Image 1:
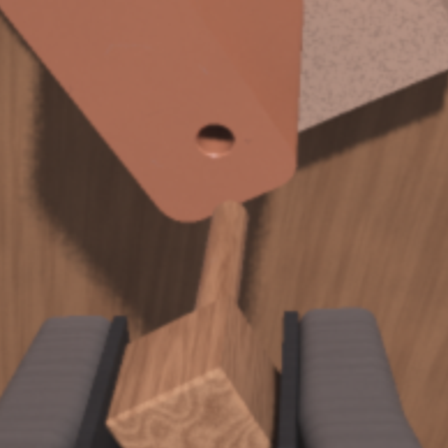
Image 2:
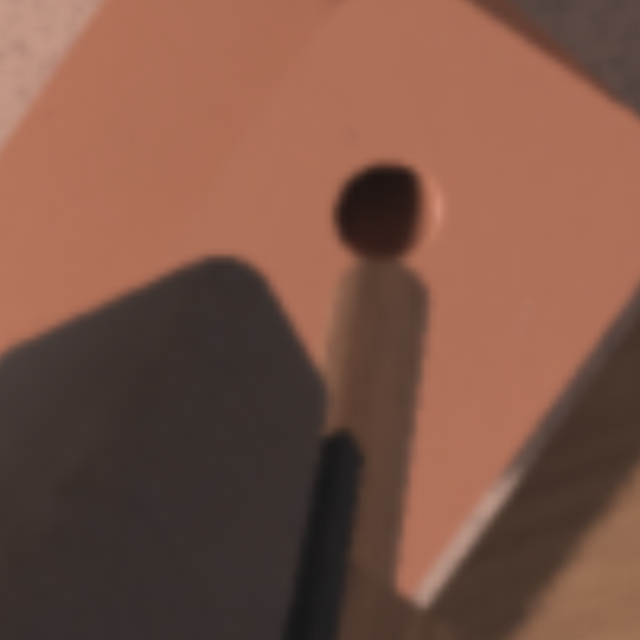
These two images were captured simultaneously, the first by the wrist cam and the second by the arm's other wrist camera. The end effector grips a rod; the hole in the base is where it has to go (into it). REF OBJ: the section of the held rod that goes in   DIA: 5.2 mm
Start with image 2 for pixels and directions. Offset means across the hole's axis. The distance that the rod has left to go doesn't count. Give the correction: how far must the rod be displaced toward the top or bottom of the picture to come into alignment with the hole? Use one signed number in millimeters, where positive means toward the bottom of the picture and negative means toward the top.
+2.3 mm

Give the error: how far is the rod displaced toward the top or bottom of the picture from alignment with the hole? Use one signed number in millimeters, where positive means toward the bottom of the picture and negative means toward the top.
-2.3 mm

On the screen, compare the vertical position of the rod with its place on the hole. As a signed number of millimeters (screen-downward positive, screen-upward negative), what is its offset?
-2.3 mm

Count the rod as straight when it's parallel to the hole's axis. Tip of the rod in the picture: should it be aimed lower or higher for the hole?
lower

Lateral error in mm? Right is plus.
-5.3 mm

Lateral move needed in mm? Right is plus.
5.3 mm

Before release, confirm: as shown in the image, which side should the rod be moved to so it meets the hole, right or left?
Right

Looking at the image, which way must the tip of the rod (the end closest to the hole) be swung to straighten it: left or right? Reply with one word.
left
